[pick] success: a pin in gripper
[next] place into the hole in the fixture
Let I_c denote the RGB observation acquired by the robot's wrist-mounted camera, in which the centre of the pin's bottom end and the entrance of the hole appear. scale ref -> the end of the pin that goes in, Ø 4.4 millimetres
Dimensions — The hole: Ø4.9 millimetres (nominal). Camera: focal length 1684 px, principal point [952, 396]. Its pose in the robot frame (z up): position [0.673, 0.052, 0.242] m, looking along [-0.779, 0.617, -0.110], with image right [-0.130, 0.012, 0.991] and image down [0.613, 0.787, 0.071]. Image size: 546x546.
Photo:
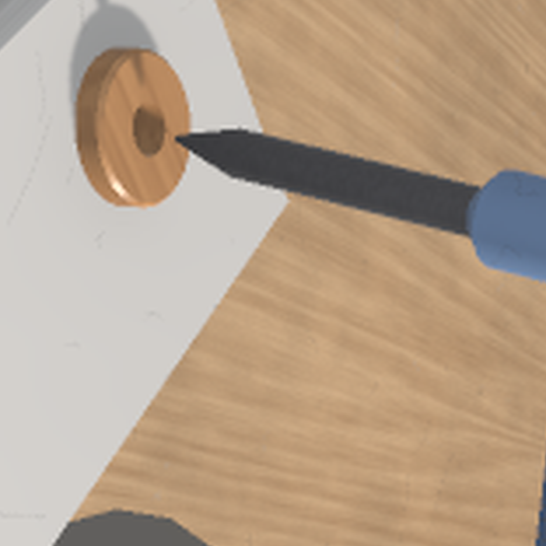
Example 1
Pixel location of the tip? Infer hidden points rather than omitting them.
[177, 138]
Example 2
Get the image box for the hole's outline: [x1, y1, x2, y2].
[132, 100, 165, 156]
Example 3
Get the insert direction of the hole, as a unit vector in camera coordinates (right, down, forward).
[-0.99, -0.07, 0.11]
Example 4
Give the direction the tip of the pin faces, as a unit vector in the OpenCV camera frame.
[-0.93, -0.24, 0.29]
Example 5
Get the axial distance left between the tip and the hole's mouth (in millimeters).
2.8 mm
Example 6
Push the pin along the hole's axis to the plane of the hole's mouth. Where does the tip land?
[148, 136]
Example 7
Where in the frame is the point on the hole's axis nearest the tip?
[178, 130]
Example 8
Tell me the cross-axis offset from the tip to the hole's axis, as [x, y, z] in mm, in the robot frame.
[-0.5, -0.5, 0.0]
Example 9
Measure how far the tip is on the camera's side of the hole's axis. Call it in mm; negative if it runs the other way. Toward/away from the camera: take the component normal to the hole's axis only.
0.1
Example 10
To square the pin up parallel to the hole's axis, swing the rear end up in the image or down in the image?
up
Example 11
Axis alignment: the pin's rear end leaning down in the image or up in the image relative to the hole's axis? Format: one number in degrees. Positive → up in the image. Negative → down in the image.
-9
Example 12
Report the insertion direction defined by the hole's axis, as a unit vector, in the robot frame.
[0.00, 0.00, -1.00]
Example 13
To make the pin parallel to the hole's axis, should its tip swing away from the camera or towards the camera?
towards
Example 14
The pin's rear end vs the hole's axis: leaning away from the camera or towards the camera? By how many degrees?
towards, 12°
